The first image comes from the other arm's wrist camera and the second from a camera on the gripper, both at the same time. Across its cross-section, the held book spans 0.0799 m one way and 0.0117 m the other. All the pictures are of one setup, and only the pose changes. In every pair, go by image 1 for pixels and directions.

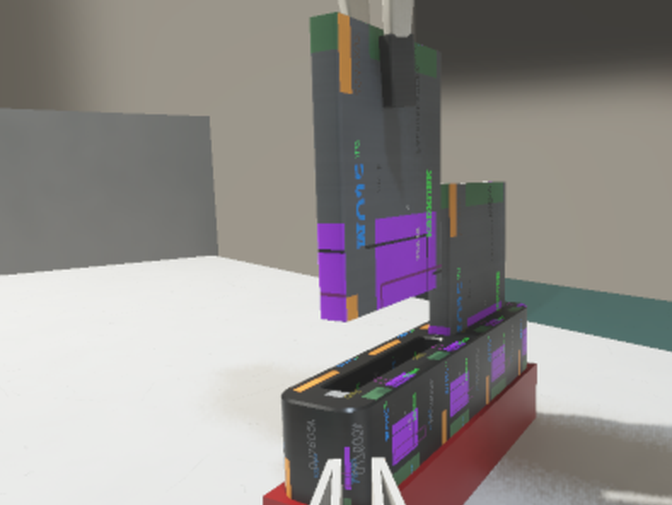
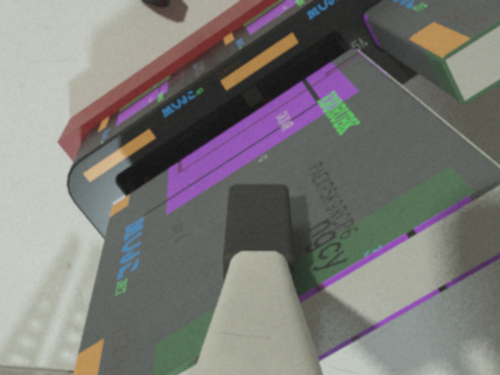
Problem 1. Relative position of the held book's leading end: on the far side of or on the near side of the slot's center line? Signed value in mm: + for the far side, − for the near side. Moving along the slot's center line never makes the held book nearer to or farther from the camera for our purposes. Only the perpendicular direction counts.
0.0
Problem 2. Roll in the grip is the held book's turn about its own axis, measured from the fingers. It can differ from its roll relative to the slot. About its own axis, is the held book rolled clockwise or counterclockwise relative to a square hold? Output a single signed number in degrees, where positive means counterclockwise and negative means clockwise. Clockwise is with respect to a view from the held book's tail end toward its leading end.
32
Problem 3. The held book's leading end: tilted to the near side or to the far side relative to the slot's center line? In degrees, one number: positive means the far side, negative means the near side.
0
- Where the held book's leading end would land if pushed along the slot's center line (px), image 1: (389,360)
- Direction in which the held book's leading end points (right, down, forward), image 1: [0.03, 0.99, 0.16]

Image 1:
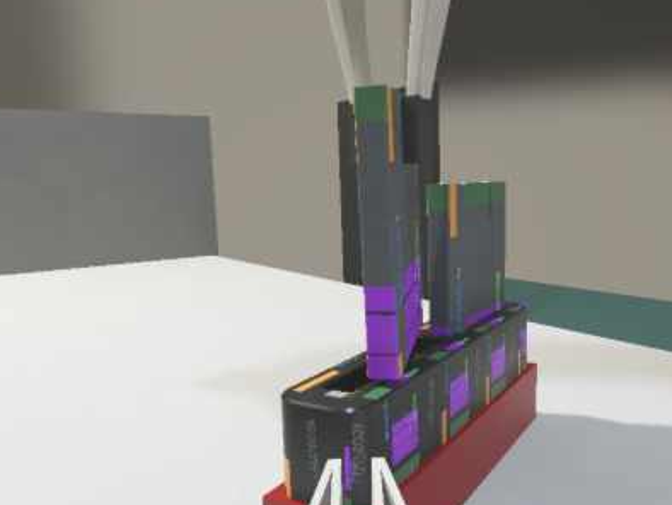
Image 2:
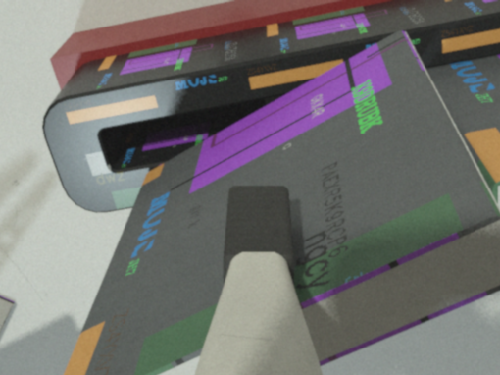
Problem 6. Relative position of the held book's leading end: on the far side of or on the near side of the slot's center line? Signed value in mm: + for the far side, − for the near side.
7.7
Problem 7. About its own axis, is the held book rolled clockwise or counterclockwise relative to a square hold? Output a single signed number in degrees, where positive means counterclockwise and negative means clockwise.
31
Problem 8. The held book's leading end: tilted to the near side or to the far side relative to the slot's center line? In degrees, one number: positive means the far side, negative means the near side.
2
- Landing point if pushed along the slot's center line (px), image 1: (399,354)
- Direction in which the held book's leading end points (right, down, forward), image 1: [0.05, 0.98, 0.19]
